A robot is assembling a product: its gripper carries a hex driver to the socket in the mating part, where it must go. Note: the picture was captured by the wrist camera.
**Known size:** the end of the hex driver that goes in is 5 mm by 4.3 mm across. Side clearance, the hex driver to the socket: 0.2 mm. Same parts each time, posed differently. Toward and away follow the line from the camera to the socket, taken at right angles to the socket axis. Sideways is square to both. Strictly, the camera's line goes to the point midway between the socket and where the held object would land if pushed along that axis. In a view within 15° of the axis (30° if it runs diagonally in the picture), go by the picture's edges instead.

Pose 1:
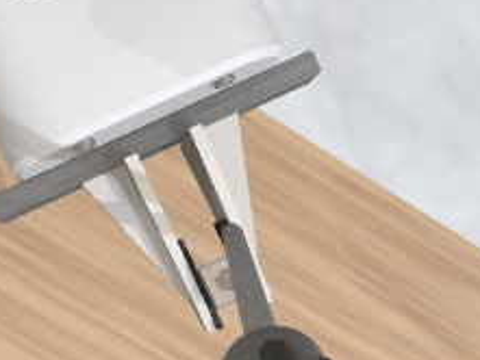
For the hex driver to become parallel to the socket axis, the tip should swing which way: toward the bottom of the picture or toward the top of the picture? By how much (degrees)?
Down, 19.6 degrees

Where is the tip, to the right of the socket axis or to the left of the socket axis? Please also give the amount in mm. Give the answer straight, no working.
Right, 0.7 mm

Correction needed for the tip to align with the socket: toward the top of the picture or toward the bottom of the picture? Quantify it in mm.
Down, 10.6 mm
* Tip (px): x=232, y=232
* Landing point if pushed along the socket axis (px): x=231, y=233

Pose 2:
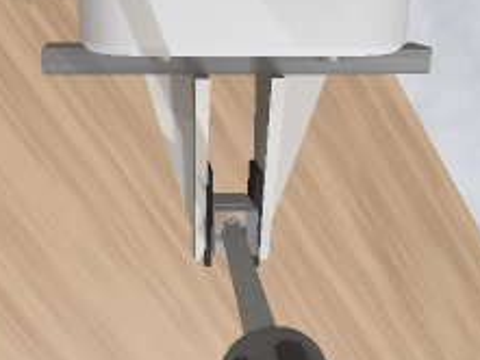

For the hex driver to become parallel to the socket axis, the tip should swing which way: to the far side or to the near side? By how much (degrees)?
Near side, 2.0 degrees

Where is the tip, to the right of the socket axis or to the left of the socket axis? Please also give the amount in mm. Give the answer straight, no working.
Left, 0.7 mm

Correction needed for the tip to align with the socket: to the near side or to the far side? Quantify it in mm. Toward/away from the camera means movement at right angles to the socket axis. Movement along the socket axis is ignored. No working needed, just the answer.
Far side, 0.8 mm
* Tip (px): x=232, y=232
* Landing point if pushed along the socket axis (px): x=231, y=232

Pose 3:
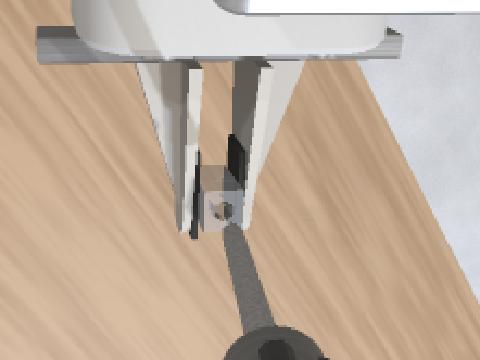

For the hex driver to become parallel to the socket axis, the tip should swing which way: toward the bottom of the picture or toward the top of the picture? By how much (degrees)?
Up, 8.4 degrees

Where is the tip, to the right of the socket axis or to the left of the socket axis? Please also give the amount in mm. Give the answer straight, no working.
Left, 1.4 mm
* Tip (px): x=232, y=232
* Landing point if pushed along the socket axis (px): x=218, y=211

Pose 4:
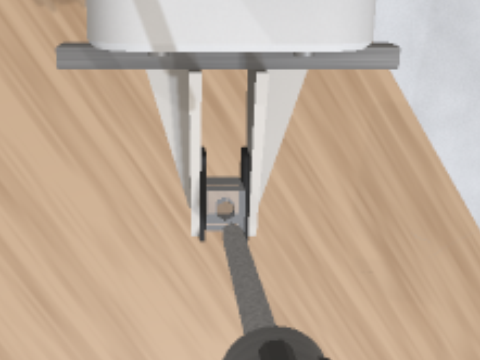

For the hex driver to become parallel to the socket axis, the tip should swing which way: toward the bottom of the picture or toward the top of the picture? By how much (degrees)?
0.0 degrees

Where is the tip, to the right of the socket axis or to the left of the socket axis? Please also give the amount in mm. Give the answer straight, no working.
0.0 mm

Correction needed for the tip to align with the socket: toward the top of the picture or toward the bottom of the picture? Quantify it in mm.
0.0 mm
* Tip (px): x=232, y=232
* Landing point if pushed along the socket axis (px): x=225, y=210

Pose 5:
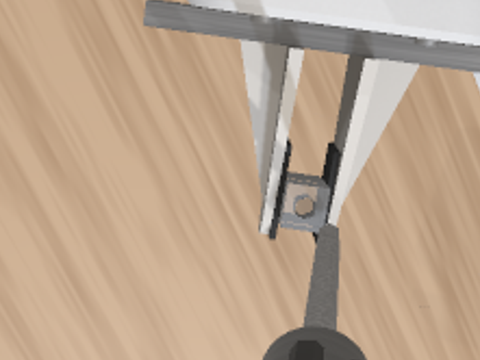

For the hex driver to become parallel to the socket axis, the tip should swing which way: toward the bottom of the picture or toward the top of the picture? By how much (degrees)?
Down, 1.4 degrees

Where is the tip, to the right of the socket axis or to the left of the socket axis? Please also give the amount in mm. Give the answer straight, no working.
Right, 5.0 mm

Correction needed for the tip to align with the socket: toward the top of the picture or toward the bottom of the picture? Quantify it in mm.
Up, 4.7 mm
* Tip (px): x=329, y=233
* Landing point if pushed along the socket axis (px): x=326, y=228

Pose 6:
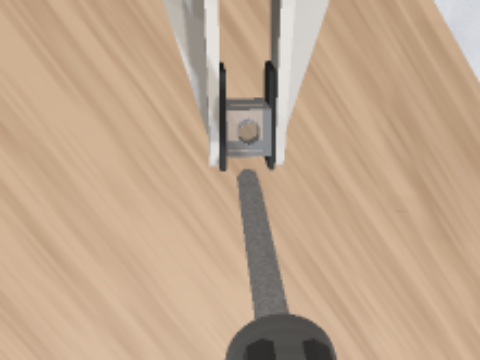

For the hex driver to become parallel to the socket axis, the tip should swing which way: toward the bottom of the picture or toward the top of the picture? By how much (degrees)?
Down, 4.2 degrees

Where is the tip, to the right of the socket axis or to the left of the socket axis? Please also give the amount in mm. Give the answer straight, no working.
Left, 0.4 mm

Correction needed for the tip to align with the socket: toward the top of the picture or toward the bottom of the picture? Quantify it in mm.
Up, 9.3 mm
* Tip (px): x=247, y=178
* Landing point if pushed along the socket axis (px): x=246, y=173

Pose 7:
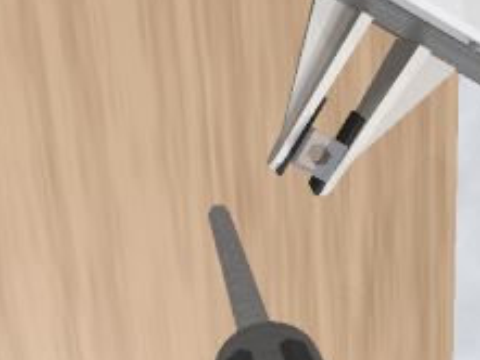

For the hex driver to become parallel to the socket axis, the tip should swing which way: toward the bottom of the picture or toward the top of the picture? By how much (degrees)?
Down, 2.5 degrees

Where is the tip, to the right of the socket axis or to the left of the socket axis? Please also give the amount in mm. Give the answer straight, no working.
Left, 27.6 mm

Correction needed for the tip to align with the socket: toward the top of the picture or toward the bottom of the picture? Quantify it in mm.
Up, 9.6 mm
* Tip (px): x=218, y=213
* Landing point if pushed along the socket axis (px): x=213, y=192

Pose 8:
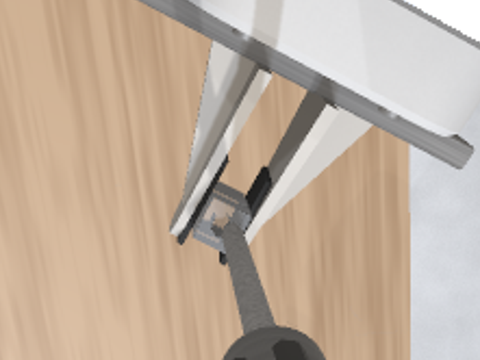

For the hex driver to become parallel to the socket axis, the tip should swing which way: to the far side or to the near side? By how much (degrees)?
Near side, 3.5 degrees

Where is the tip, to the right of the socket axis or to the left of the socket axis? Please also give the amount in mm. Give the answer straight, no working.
Right, 2.0 mm

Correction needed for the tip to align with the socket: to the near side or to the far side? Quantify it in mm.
Near side, 1.7 mm
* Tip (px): x=232, y=232
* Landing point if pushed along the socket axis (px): x=232, y=232
